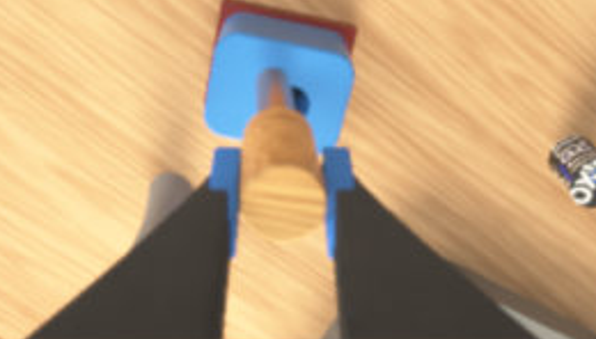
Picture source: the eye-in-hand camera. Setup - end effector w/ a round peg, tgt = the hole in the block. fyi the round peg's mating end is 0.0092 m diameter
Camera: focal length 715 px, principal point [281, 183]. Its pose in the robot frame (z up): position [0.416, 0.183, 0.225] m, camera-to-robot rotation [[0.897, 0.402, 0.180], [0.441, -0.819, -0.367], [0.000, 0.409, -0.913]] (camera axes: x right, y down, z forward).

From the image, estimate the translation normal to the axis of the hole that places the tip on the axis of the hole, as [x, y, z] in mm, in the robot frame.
[7.3, -4.4, 0.0]

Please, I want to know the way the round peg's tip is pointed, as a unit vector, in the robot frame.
[-0.03, -0.02, -1.00]

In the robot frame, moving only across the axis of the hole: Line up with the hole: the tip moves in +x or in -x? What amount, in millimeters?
+x, 7.3 mm

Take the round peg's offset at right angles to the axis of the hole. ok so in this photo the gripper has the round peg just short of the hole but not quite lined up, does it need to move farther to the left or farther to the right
farther to the right

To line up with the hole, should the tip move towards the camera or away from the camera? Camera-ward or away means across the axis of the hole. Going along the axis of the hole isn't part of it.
Away

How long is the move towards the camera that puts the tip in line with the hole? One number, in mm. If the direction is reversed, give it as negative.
-7.2

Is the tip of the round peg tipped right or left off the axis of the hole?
Left
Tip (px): [273, 83]
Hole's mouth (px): [290, 105]
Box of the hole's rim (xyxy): [270, 85, 310, 123]
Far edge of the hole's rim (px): [289, 124]
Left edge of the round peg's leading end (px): [255, 83]
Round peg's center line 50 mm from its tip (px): [279, 153]
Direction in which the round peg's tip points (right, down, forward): [-0.04, -0.41, 0.91]
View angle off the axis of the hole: 18°
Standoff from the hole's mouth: 3.9 mm
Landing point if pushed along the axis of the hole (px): [273, 79]
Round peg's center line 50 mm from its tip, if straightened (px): [270, 153]
